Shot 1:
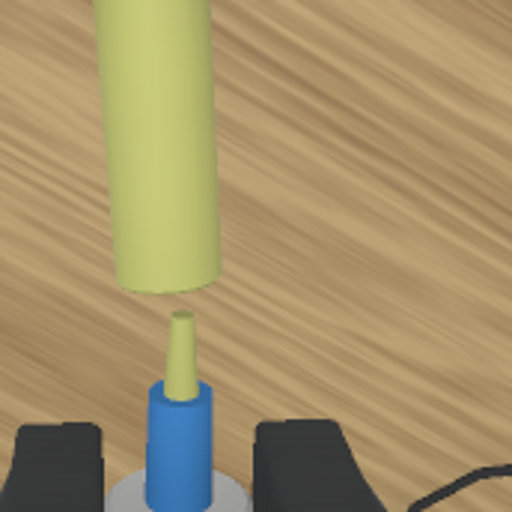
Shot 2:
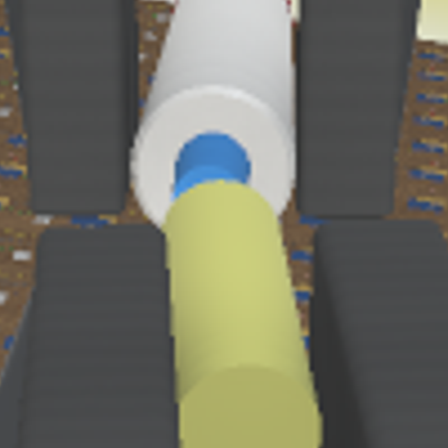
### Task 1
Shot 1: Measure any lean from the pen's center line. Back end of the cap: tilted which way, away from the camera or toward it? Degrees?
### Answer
Away from the camera, 5°
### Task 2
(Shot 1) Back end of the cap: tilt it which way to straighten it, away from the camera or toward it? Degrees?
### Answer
Toward the camera, 5°
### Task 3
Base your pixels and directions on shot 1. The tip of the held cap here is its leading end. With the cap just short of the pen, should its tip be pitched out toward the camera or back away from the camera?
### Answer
Back away from the camera
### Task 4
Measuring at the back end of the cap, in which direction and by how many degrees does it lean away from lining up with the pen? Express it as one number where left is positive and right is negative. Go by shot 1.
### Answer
+5°
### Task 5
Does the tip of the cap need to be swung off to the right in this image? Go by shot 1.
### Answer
No.
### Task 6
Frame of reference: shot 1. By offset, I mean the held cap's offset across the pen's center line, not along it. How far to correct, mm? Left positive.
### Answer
-1.2 mm
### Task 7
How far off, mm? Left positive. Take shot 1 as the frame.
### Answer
1.2 mm
